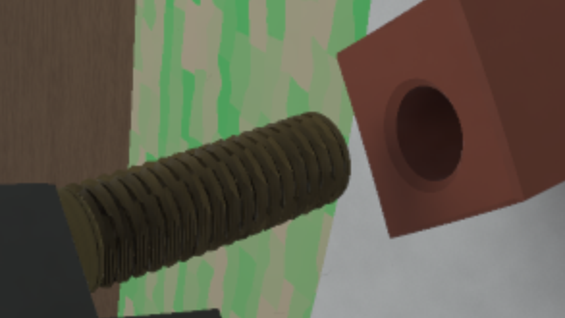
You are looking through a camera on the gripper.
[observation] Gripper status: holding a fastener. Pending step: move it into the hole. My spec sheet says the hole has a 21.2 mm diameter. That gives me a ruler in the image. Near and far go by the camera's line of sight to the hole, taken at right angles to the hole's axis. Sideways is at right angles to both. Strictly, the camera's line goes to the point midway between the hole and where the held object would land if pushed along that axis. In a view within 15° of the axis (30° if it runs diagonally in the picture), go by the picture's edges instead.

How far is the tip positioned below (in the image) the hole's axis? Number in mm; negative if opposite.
-2.6
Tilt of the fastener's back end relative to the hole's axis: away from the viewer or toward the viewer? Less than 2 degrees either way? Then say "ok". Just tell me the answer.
toward
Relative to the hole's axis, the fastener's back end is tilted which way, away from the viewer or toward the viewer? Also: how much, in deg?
toward, 4.0 degrees
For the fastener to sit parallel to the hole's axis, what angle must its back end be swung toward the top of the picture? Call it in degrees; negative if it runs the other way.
3.5
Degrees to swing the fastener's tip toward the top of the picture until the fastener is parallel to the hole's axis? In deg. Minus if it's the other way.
-3.5
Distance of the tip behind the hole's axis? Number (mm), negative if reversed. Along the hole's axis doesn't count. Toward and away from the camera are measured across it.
2.5
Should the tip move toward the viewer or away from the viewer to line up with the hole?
toward
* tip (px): (320, 156)
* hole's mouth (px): (421, 136)
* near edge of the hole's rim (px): (453, 125)
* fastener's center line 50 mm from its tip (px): (105, 230)
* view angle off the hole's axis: 48.4 degrees
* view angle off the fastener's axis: 50.8 degrees
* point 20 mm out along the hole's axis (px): (351, 159)
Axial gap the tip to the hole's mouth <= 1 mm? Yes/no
no
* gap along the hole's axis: 25.7 mm
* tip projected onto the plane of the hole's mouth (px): (411, 127)
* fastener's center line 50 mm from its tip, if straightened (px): (94, 216)
